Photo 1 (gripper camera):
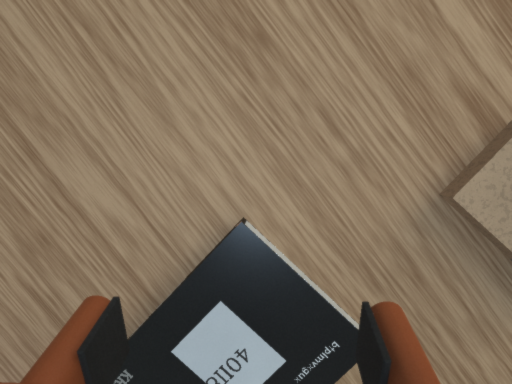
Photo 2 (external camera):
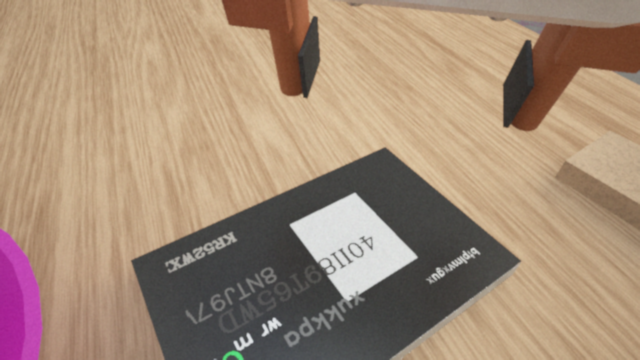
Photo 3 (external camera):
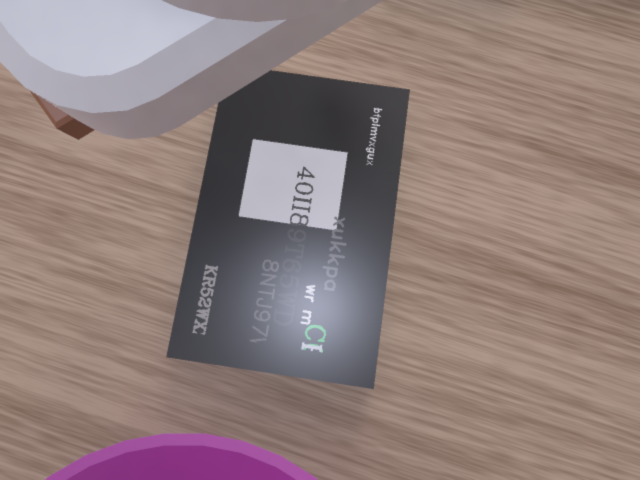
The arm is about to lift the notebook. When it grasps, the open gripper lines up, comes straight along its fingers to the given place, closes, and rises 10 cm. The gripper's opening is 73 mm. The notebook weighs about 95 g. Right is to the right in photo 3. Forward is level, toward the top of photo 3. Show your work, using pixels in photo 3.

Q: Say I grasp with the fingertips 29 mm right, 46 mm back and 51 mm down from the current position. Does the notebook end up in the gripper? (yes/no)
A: Open fingertips: [256, 248] and [395, 156]
Their height above the table: 8 mm
Way in: a finger hits the notebook at [255, 281].
Answer: no
